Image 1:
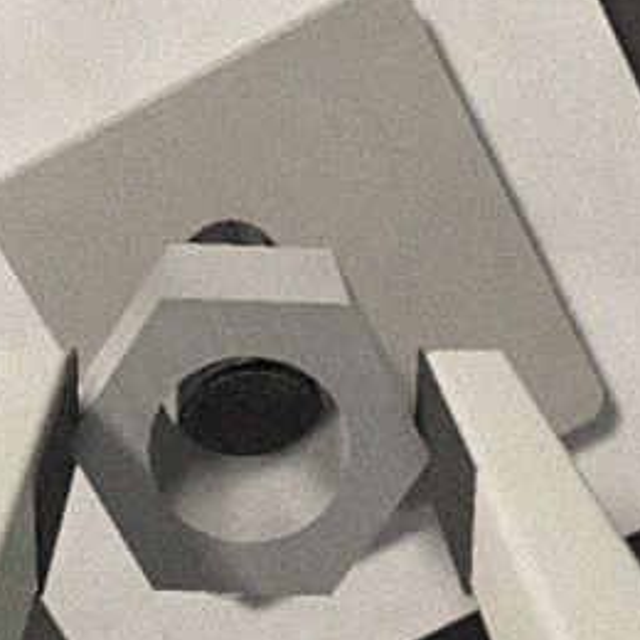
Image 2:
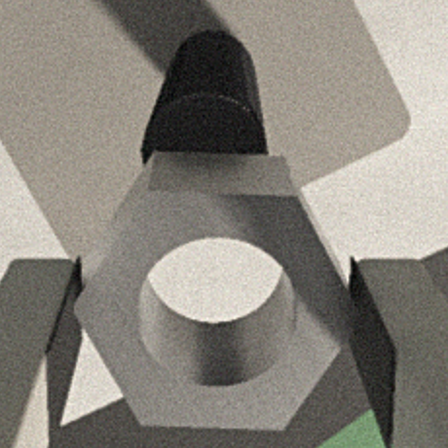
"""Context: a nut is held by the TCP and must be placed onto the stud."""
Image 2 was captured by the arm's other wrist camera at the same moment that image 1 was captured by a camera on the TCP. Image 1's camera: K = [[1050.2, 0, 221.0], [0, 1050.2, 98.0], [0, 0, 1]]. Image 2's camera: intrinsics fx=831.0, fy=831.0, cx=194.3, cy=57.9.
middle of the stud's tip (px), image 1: (253, 445)
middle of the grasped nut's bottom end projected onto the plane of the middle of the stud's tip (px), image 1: (240, 348)
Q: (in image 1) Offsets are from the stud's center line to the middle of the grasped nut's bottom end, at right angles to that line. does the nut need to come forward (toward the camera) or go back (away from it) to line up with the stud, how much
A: back, 16 mm
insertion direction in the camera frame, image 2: [0.04, -0.18, 0.98]
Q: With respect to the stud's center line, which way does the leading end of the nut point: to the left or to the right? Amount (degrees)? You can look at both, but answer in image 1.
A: 2 degrees right
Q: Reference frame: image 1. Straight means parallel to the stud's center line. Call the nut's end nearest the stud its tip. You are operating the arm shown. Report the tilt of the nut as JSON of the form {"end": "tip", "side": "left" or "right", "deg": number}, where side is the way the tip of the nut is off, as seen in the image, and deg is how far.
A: {"end": "tip", "side": "right", "deg": 2}
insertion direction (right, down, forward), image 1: [-0.04, -0.18, 0.98]
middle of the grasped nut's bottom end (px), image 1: (244, 376)
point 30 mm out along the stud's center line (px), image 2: (198, 214)
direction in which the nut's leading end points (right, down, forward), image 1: [0.00, -0.18, 0.98]
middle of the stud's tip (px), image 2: (204, 155)
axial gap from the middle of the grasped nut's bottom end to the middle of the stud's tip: 10 mm
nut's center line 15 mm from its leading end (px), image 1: (247, 429)
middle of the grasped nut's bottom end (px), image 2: (214, 258)
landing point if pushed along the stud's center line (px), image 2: (214, 236)
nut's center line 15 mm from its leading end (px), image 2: (216, 297)
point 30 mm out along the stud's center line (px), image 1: (270, 568)
